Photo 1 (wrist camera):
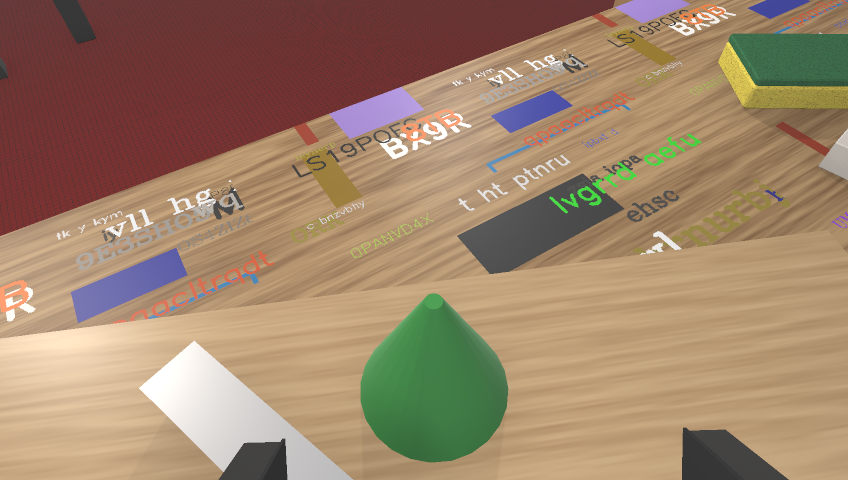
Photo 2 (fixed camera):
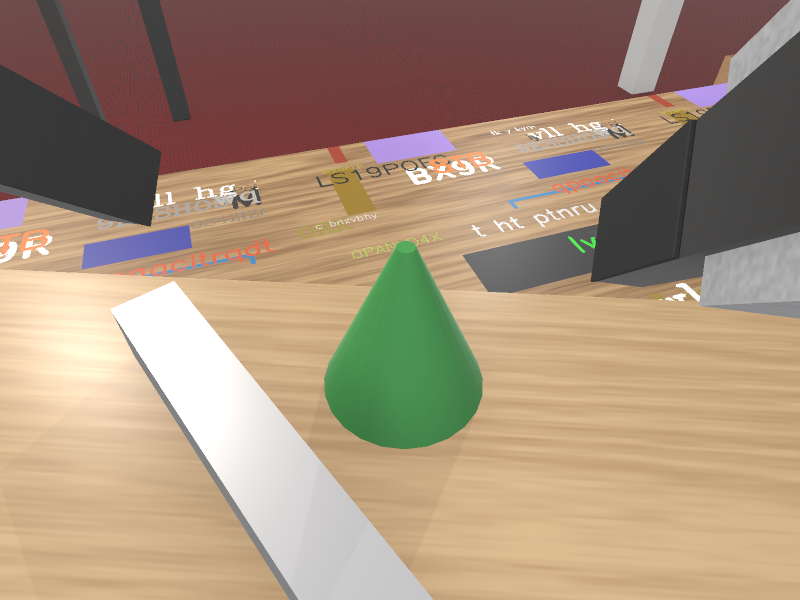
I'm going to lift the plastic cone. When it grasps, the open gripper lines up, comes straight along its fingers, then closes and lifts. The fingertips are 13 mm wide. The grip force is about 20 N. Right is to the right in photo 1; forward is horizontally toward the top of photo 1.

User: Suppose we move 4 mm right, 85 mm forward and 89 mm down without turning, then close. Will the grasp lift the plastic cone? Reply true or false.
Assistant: true

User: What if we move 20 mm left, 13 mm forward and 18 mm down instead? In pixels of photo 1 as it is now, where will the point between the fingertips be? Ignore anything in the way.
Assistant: (382, 429)

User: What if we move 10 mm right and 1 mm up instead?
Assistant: (541, 463)

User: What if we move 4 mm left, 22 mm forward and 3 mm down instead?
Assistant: (457, 359)

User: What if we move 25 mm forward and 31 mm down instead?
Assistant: (468, 401)

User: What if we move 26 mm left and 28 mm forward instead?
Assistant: (355, 331)
